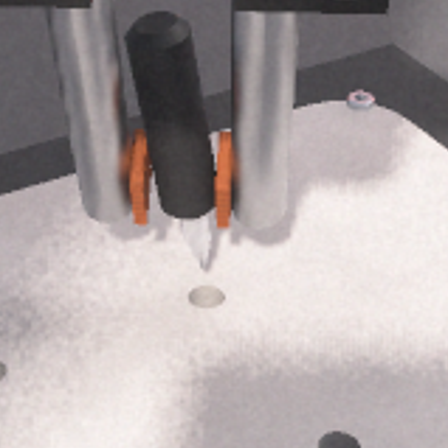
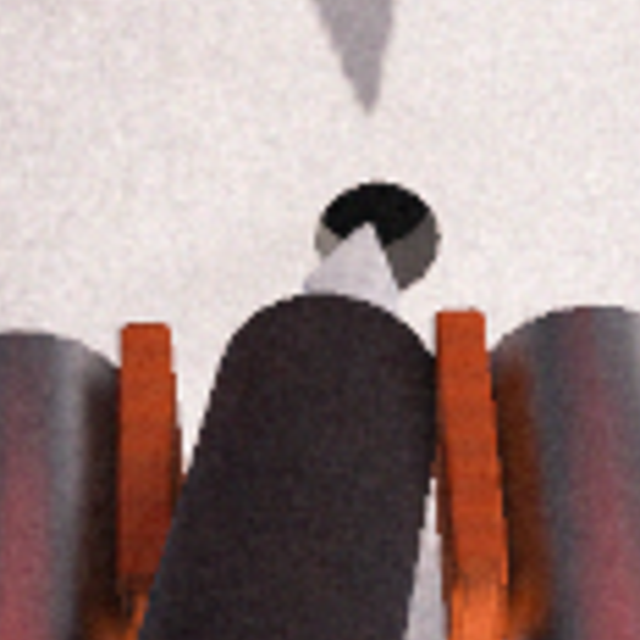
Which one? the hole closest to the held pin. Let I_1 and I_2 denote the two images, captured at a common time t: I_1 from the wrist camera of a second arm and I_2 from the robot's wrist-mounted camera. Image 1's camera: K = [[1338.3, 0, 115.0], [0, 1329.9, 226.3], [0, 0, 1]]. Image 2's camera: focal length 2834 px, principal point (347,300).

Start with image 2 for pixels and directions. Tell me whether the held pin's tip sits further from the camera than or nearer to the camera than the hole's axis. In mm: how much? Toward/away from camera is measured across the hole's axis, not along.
2.9 mm nearer

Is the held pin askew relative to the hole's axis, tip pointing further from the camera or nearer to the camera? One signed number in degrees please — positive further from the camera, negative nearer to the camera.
-2.8

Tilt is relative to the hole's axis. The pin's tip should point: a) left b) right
a
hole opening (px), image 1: (206,296)
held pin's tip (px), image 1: (203,268)
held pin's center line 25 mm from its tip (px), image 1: (183,164)
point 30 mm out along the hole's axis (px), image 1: (207,167)
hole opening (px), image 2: (377,239)
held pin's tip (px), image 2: (366,230)
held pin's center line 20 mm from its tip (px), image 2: (322,425)
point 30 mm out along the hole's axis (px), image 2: (405,508)
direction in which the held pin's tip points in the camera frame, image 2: [0.11, -0.49, 0.86]
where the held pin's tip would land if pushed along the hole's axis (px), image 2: (363,194)
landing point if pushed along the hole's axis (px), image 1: (203,287)
